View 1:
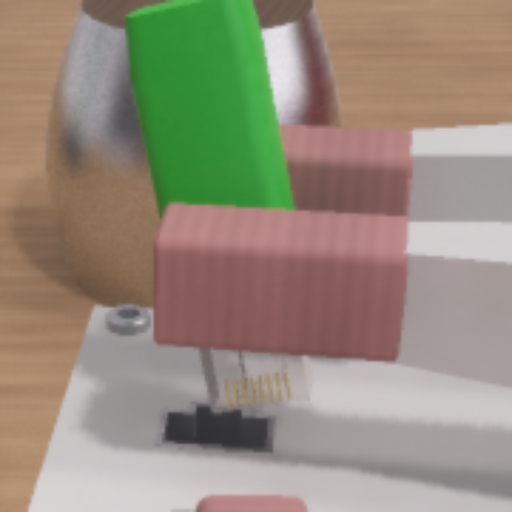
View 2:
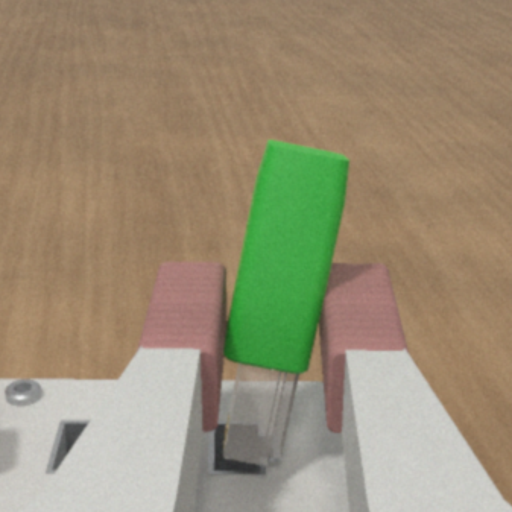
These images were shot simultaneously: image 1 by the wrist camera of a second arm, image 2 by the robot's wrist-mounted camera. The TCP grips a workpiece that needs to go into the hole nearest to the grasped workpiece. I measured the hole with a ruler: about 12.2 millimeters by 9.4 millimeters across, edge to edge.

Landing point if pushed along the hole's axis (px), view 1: [262, 428]
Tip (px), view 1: [263, 398]

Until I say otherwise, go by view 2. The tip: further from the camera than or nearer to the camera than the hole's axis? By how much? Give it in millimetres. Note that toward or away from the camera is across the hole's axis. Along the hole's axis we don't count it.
5.5 mm nearer
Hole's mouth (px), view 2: [236, 446]
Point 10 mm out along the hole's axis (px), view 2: [238, 394]

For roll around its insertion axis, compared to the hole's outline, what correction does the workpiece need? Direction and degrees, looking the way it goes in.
Counterclockwise 3°

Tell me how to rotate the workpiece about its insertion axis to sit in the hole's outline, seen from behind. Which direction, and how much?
Counterclockwise, 3 degrees
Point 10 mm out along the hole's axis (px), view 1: [218, 356]
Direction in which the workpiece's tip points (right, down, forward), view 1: [0.23, 0.92, 0.33]
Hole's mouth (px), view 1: [215, 430]
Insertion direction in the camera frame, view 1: [0.02, 0.85, 0.53]
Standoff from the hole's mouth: 4.1 mm
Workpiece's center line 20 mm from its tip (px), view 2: [271, 323]

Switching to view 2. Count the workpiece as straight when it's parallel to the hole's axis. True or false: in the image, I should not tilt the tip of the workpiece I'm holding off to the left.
True

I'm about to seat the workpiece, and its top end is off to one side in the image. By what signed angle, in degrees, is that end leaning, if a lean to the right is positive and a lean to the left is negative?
10°

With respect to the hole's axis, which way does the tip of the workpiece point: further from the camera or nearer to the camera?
Nearer

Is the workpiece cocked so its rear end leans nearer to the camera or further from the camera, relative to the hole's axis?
Further
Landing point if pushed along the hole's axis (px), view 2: [244, 468]
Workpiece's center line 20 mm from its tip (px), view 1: [232, 236]
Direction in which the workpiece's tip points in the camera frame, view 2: [-0.20, 0.96, 0.18]
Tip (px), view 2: [245, 447]

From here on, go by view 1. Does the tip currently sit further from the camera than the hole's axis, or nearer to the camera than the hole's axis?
Further

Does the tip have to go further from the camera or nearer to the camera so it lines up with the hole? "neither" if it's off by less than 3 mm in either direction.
neither

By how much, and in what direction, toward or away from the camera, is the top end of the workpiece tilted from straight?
11° away from the camera

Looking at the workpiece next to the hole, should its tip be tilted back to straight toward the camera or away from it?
Its tip should be tilted back away from the camera.
